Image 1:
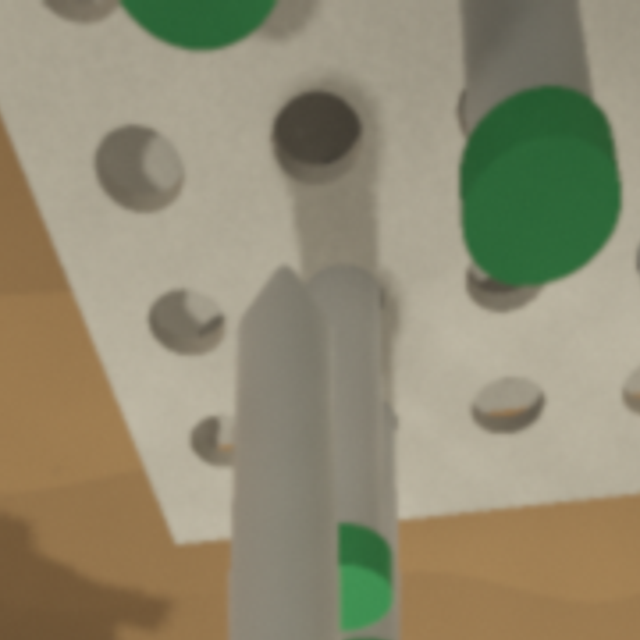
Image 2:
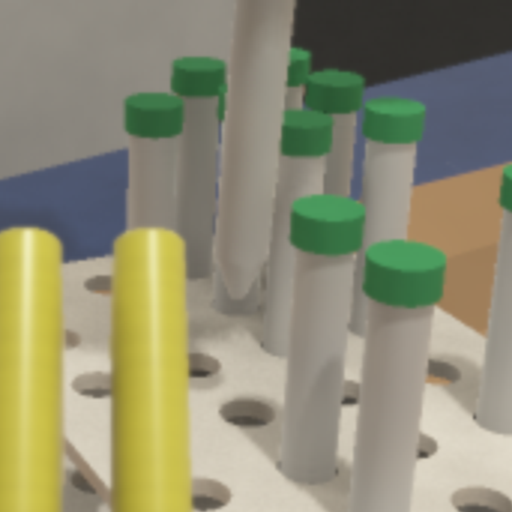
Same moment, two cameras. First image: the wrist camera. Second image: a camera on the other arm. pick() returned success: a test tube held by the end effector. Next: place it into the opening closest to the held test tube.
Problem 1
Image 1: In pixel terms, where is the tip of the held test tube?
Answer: (284,275)
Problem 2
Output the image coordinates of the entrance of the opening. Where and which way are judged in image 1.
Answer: (316,139)
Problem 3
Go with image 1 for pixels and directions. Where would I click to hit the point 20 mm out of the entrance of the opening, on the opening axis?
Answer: (314,254)
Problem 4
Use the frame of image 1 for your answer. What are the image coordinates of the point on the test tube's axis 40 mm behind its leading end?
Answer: (284,580)
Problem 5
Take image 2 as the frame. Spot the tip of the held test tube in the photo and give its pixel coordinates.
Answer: (236,296)
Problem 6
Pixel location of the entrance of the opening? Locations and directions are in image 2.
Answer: (247,413)
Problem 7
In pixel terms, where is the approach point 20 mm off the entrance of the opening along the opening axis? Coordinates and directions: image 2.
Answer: (253,319)
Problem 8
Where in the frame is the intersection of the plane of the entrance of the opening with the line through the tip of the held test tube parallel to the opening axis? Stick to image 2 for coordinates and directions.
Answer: (230,413)
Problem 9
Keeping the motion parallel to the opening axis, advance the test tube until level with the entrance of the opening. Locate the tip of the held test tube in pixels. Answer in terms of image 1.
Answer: (290,132)
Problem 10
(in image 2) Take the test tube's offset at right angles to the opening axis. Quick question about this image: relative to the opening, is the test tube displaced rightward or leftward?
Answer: It's displaced leftward.
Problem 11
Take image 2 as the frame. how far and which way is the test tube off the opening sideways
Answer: 3 mm left
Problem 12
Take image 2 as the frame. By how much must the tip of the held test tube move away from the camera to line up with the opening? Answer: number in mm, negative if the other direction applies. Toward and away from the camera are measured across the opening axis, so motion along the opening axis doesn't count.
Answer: 0
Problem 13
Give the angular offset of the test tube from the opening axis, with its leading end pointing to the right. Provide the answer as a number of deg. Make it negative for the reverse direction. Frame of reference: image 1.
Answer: -2
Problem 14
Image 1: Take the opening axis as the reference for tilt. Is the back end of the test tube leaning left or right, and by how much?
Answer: Right, 2°
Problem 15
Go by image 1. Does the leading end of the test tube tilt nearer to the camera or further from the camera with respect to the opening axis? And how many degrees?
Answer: Nearer, 1°
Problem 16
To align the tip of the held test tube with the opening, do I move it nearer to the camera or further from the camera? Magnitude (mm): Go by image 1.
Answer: Further, 1 mm
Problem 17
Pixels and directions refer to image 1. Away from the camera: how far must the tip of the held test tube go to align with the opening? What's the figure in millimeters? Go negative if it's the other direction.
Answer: 1
